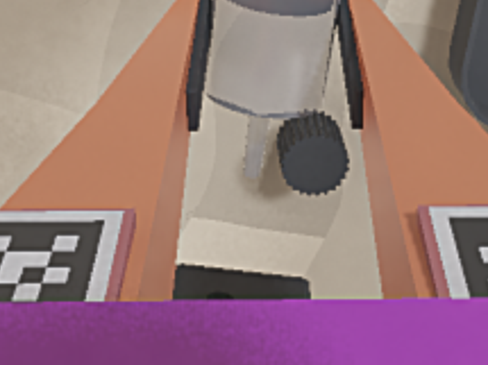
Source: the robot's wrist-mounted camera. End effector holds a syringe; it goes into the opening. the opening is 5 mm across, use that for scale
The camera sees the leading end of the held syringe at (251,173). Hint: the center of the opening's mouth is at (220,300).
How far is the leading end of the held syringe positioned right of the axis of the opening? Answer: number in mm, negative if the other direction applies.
2.2
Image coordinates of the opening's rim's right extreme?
(234,302)
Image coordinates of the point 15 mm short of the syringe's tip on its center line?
(263,88)
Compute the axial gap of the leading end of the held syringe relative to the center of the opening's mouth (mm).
23.7
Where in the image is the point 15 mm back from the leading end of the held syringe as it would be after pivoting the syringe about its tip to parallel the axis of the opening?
(263,88)
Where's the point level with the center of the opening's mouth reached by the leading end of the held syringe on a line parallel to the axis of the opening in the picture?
(233,301)
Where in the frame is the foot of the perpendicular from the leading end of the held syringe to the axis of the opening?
(238,172)
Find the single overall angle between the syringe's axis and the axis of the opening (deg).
0
